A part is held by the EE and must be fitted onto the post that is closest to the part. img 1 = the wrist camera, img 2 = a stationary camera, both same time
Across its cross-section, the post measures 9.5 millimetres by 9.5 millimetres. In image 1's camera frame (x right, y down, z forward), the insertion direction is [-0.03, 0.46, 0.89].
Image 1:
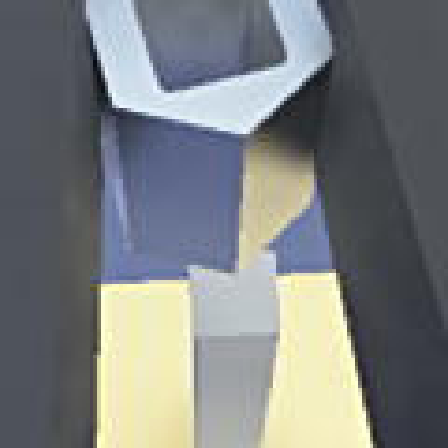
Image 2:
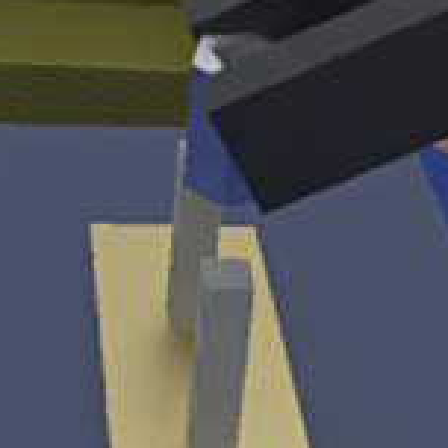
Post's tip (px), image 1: (234, 293)
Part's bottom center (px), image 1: (206, 182)
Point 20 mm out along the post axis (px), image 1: (239, 215)
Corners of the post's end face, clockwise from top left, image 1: (188, 255), (275, 250), (282, 332), (192, 337)
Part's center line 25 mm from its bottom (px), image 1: (207, 35)
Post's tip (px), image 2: (228, 273)
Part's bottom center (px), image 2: (231, 180)
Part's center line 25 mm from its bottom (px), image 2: (243, 65)
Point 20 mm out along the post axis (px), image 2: (236, 188)
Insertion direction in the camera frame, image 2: [-0.02, 0.90, 0.44]
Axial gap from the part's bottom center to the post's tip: 23.9 mm
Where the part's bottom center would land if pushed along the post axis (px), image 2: (221, 283)
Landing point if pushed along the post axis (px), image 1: (205, 279)
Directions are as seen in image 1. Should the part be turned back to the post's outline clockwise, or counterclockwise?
clockwise
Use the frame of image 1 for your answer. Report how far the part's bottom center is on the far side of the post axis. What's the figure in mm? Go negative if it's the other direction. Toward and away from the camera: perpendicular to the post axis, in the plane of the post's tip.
1.4
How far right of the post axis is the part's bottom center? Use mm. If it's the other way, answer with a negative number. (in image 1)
-3.2
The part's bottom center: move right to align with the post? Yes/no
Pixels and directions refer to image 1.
Yes
